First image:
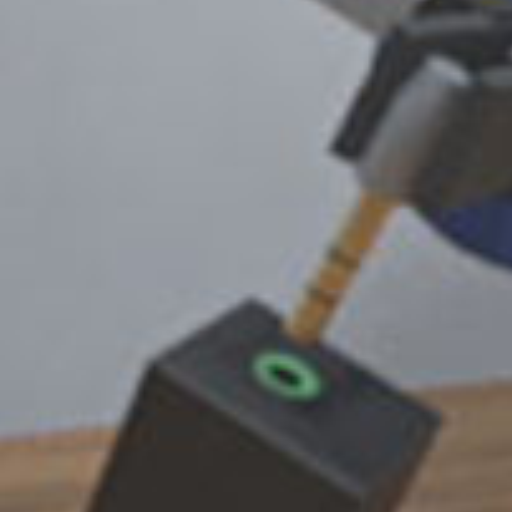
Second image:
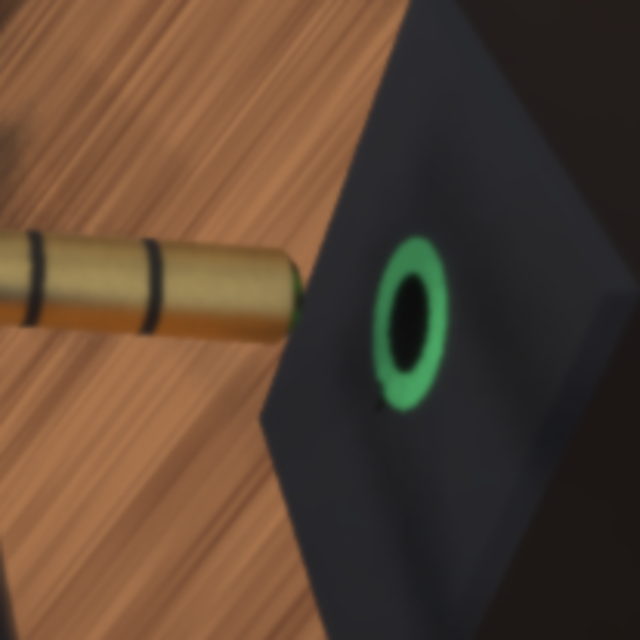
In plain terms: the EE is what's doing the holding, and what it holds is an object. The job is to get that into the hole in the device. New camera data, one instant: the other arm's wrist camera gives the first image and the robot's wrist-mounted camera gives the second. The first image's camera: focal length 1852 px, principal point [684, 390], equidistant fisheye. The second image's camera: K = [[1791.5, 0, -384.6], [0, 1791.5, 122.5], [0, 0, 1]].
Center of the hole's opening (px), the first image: [285, 376]
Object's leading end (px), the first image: [299, 336]
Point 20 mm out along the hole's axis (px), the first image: [332, 276]
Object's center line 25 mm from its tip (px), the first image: [368, 212]
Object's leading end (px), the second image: [291, 296]
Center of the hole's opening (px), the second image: [409, 323]
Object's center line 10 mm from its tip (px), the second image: [136, 286]
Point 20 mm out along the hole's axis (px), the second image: [101, 283]
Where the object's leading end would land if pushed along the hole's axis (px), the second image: [410, 312]
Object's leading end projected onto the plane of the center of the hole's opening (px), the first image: [281, 374]

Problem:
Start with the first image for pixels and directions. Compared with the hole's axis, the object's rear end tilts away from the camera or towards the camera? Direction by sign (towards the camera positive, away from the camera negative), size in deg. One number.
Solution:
-1

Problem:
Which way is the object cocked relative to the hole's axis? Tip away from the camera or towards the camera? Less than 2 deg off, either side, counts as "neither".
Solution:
neither

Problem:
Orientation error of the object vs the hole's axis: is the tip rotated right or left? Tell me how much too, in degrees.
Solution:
3 deg left

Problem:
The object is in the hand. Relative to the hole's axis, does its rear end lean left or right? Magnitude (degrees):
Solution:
3 deg right

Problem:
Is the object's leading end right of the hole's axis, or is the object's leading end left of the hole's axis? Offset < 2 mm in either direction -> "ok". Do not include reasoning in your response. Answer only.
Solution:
ok

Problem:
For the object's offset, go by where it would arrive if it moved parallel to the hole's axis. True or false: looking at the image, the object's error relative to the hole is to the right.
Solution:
False
